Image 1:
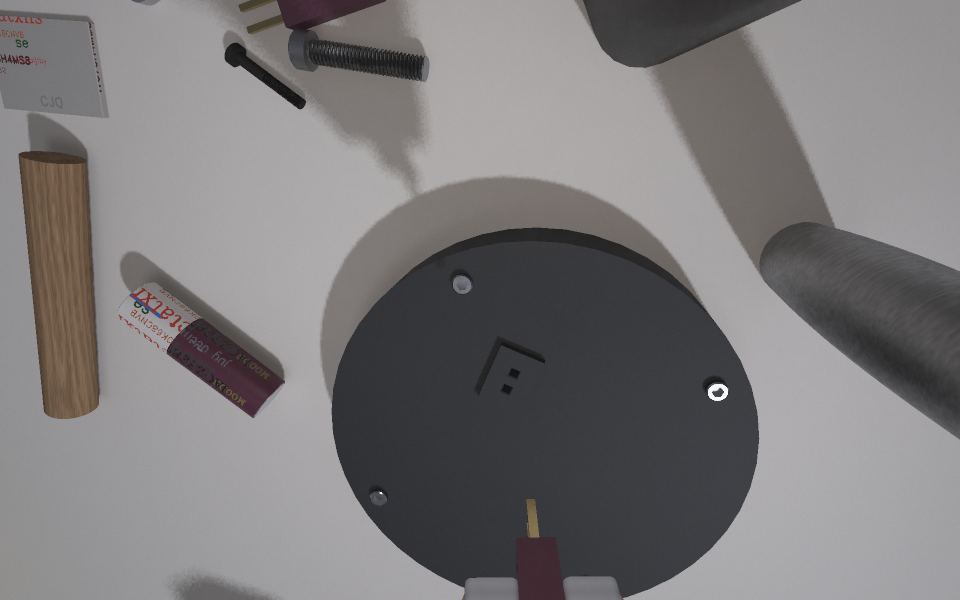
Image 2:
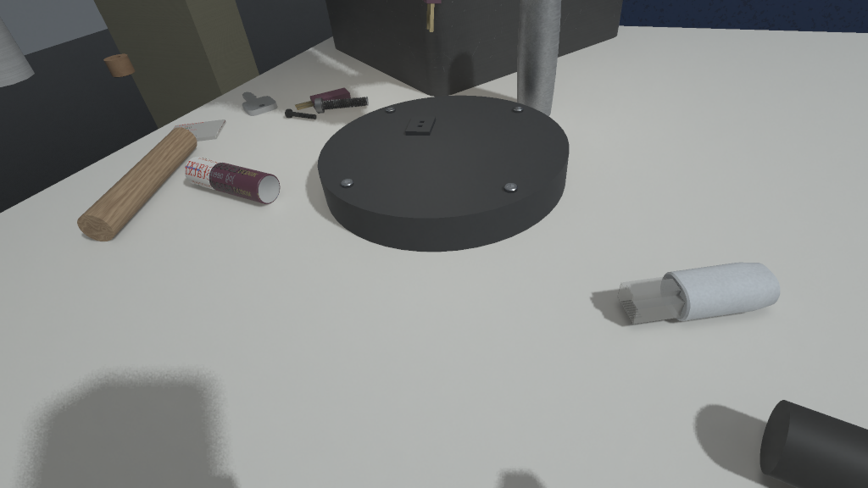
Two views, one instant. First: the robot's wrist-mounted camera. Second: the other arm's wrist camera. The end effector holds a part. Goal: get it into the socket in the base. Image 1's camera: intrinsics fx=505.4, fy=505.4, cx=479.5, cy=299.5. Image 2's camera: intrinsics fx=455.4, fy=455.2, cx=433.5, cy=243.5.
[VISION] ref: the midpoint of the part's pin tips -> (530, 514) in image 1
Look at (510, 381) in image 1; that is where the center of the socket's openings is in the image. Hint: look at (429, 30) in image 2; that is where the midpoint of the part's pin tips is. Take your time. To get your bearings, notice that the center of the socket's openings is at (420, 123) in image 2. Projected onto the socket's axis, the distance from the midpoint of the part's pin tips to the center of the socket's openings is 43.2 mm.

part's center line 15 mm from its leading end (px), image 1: (537, 585)
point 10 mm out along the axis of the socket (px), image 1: (506, 401)
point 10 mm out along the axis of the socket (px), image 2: (418, 104)
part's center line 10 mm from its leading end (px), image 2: (430, 4)
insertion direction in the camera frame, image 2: [0.08, 0.77, 0.64]
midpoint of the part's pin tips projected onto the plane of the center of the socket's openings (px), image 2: (437, 123)
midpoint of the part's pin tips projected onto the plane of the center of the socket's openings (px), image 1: (540, 393)

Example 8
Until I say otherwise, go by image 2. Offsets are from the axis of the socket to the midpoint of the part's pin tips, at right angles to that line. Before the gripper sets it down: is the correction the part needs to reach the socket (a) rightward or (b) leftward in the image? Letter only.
b

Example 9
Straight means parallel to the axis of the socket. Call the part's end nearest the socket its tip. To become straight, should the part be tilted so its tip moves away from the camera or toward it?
It should be tilted so its tip moves away from the camera.

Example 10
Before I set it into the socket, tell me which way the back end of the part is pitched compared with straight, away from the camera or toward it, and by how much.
Away from the camera by 3°

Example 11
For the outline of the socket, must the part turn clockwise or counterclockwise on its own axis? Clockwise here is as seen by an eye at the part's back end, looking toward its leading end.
clockwise

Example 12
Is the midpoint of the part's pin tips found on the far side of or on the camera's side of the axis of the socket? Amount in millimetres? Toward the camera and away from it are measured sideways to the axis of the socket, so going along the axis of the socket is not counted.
camera's side, 1.6 mm
